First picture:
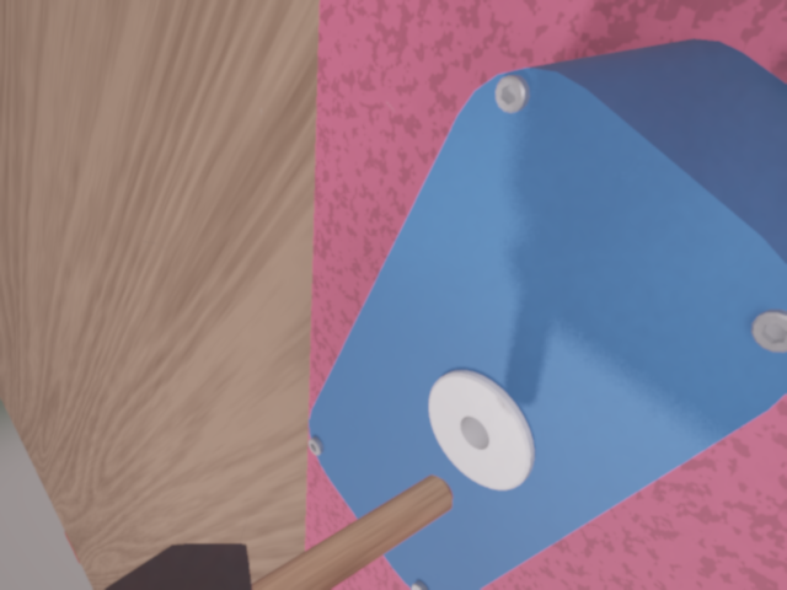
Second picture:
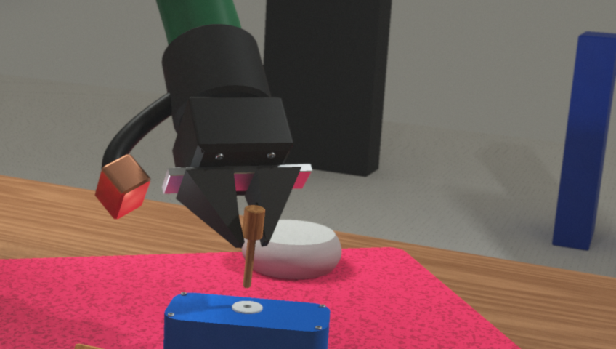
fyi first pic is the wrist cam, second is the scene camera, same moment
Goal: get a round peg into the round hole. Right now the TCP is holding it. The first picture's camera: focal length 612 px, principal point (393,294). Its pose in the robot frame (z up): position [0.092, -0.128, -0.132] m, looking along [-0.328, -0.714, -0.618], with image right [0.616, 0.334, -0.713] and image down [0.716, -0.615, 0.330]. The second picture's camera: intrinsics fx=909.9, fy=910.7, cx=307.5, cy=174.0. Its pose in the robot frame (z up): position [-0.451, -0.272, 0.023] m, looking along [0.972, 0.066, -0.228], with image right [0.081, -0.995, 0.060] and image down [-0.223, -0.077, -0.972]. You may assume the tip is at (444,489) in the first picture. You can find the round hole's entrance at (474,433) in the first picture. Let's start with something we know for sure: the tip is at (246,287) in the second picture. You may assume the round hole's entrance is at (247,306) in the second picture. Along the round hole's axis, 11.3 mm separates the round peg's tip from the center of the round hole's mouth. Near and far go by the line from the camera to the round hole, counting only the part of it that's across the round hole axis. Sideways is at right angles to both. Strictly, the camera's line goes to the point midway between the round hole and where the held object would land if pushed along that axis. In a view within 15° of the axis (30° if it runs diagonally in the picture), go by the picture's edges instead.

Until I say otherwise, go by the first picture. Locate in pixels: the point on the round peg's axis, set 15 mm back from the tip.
(353,547)
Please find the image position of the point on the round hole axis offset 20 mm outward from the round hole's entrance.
(377,505)
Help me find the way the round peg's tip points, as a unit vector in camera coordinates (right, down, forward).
[0.79, -0.30, 0.54]
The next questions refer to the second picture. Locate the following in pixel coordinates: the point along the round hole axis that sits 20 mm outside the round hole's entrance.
(248,276)
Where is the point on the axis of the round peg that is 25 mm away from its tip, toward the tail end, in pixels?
(250,250)
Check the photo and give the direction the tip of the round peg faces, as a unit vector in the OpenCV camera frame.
[-0.11, 0.94, 0.32]
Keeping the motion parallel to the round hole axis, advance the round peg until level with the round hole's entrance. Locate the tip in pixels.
(246,303)
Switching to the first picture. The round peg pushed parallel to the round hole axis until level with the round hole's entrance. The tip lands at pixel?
(495,448)
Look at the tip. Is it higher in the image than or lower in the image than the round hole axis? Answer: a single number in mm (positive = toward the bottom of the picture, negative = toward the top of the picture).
3.6
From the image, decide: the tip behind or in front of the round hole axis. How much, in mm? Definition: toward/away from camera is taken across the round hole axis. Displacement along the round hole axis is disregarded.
1.7 mm in front
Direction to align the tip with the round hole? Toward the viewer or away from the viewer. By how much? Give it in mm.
1.7 mm away
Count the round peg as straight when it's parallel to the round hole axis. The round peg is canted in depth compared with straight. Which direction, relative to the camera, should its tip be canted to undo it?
Away from the camera
